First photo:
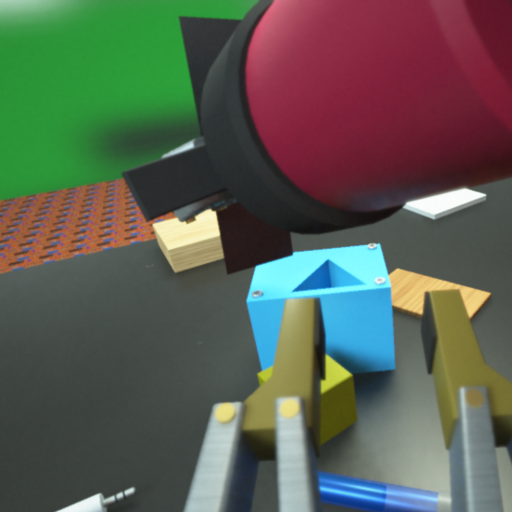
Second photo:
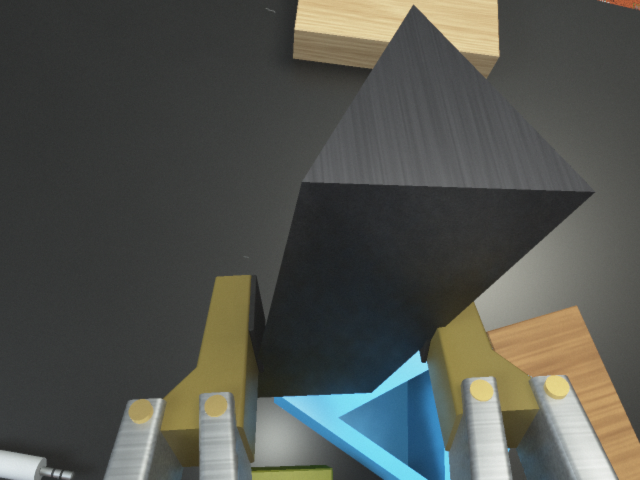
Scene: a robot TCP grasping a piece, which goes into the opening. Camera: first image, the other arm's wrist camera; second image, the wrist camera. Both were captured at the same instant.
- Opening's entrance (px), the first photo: [328, 277]
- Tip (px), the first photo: [251, 261]
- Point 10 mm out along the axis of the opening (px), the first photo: [326, 262]
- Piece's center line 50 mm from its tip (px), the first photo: [236, 170]
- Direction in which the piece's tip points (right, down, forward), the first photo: [0.09, 0.95, 0.31]
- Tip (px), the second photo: [308, 359]
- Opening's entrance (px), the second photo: [408, 422]
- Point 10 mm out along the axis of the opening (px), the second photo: [415, 421]
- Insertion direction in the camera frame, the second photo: [-0.08, 0.35, 0.93]
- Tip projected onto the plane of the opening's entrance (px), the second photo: [305, 366]
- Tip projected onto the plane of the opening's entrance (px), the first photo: [257, 288]

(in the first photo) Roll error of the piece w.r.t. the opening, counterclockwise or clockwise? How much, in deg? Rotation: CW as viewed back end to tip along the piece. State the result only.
Counterclockwise, 36.8 deg

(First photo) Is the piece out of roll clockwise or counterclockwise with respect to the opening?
Counterclockwise

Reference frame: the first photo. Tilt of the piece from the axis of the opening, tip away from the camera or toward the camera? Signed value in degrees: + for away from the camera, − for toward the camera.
-9.7
